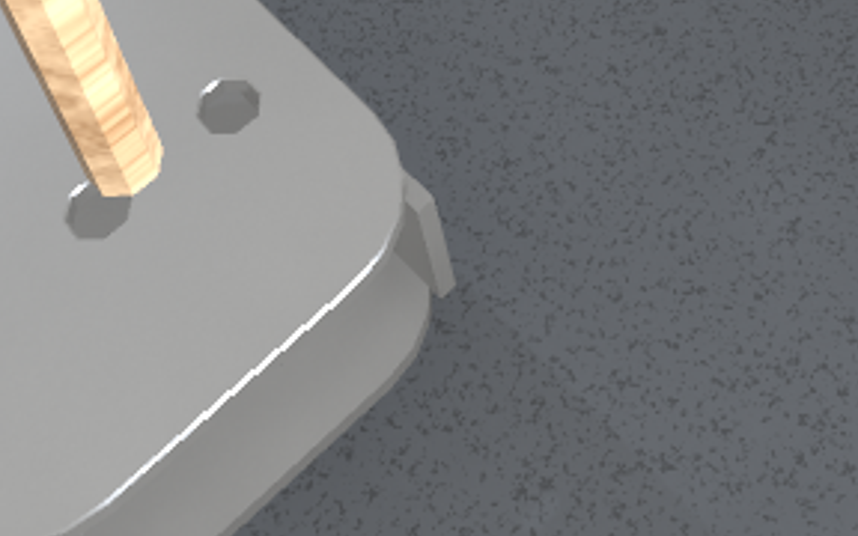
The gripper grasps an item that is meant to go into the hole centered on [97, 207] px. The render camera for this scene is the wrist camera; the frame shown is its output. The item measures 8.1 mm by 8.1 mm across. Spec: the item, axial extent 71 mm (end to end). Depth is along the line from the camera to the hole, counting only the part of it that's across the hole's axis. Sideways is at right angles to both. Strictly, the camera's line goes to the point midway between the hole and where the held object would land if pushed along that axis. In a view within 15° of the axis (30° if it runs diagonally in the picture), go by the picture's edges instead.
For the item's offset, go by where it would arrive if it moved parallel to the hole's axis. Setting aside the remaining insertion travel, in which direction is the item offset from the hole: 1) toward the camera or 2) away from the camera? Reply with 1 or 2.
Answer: 1

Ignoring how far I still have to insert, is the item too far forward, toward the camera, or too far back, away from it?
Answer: It's too far forward.

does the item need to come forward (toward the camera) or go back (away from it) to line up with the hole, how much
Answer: back, 24 mm

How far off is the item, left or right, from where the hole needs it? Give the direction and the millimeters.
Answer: 5 mm right
